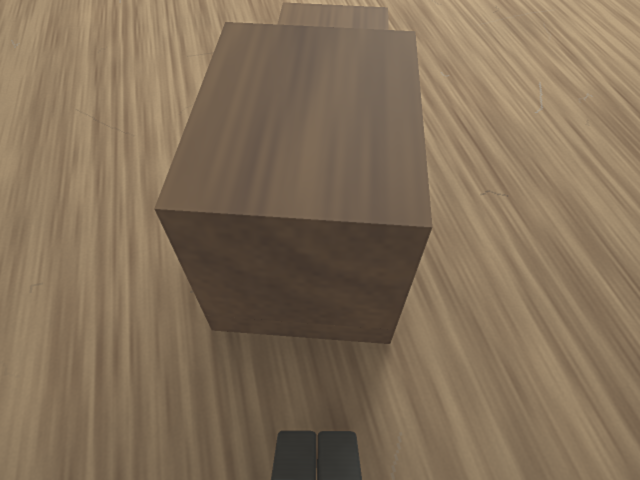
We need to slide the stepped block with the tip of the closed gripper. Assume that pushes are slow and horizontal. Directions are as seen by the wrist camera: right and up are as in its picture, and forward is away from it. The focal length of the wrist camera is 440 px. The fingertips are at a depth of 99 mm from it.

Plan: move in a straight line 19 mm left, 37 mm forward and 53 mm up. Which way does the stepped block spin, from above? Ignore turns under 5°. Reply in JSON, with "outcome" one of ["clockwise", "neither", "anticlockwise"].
{"outcome": "clockwise"}

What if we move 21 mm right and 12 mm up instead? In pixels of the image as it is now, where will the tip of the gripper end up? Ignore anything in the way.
(410, 399)
